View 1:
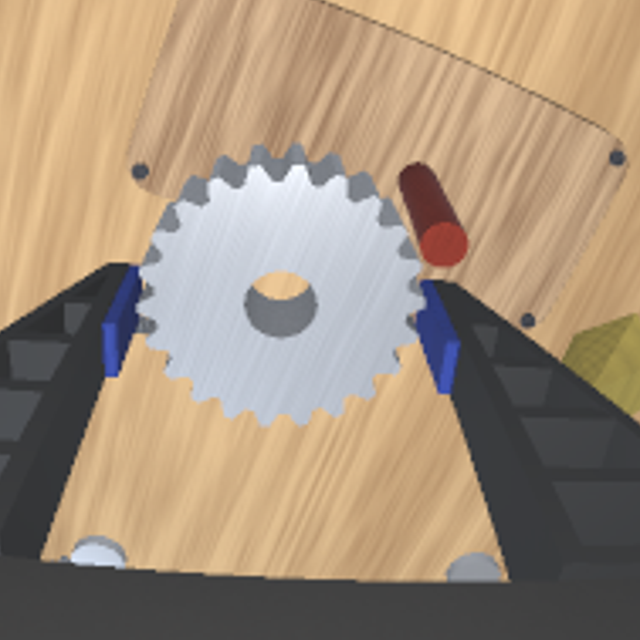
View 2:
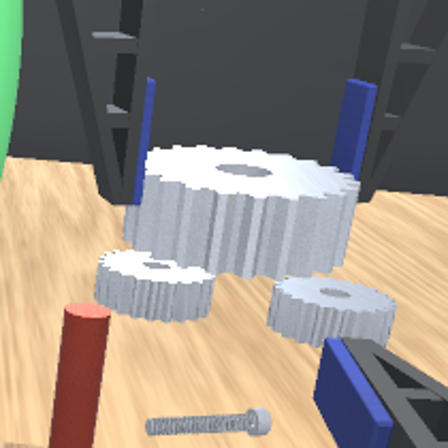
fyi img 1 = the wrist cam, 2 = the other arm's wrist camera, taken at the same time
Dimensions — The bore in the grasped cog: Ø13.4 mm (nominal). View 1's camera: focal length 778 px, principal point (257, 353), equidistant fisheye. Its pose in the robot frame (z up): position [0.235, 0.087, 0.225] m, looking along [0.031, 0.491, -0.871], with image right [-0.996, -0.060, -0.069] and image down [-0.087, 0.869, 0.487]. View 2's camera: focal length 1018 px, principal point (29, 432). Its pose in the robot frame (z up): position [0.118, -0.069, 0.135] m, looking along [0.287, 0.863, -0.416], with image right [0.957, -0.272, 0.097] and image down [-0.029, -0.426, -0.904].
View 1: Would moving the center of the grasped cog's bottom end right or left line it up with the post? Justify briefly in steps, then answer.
Leading end at (280, 269), post at (444, 245)
Gap along the axis ≈ 15.8 mm
Pushed straight on, it lands at (283, 242)
Its miss has a component of 158.8 px left
Scale that way ≈ 4.5 px/mm
Offset = 158.8 / 4.5 = 35.3 mm
Answer: Right

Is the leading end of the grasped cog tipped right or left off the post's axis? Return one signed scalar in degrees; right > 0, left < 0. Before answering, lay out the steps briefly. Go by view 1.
Leading end at (280, 269)
10 mm back along its center line: (280, 288)
If it were straight, that would be at (278, 289)
The difference has a component of 2.5 px right
At about 5.18 px/mm, that's 2.5 / 5.18 = 0.5 mm
Its tail end leans asin(0.5 / 10) = 3° that way, so its leading end points left
Answer: -3
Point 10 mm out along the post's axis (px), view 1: (451, 262)
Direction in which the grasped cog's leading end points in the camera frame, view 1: [0.03, -0.47, 0.88]
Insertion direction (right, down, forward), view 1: [0.07, -0.49, 0.87]
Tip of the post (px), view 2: (87, 309)
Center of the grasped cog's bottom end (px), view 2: (231, 244)
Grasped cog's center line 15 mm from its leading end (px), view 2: (241, 182)
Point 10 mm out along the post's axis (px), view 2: (93, 268)
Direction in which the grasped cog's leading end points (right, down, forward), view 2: [-0.06, 0.89, 0.45]
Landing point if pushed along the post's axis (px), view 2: (220, 306)

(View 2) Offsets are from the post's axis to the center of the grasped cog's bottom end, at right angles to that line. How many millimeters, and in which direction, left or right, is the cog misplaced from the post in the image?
31.3 mm, right

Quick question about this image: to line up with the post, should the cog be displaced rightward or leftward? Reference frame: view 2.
It should be displaced leftward.

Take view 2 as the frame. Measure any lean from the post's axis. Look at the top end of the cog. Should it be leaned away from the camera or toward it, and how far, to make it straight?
Away from the camera, 2 degrees
